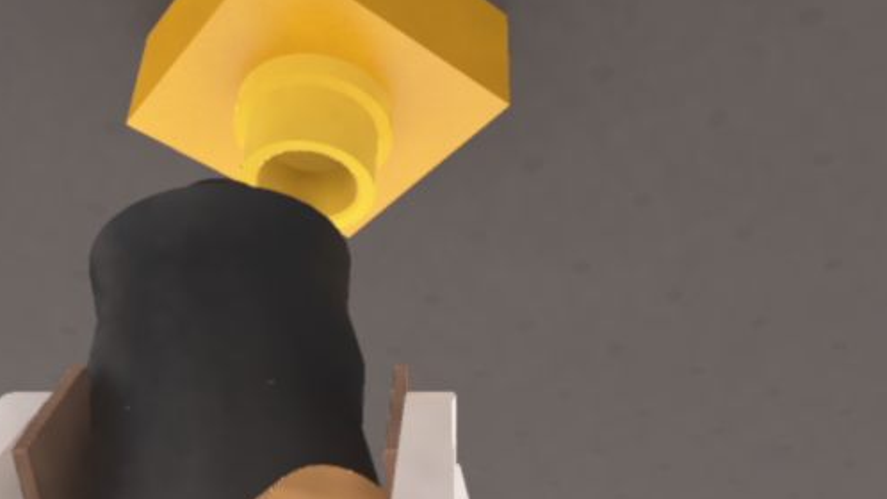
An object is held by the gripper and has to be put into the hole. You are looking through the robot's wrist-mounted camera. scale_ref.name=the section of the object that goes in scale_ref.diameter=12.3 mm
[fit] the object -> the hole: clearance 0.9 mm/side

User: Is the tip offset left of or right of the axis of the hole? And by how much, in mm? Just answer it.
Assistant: left, 10.6 mm

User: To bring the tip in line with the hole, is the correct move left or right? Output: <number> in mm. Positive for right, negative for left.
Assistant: 10.6

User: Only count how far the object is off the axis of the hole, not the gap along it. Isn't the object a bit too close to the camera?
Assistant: Yes

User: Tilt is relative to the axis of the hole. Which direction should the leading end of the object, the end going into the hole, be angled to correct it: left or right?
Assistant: right

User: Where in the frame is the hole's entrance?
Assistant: [307, 188]

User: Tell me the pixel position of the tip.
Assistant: [220, 210]

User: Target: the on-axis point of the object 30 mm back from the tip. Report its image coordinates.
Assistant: [231, 419]

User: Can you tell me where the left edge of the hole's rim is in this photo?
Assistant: [256, 179]

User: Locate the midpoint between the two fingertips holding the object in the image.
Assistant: [249, 433]

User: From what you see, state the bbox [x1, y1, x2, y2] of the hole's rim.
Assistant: [256, 153, 357, 221]

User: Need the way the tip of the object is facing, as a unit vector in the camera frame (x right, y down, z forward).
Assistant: [-0.17, -0.84, 0.52]

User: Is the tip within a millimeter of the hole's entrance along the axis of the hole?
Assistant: no

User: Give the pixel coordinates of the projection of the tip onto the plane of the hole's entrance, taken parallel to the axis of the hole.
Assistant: [233, 137]

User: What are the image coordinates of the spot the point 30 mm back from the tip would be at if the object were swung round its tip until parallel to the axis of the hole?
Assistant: [184, 422]
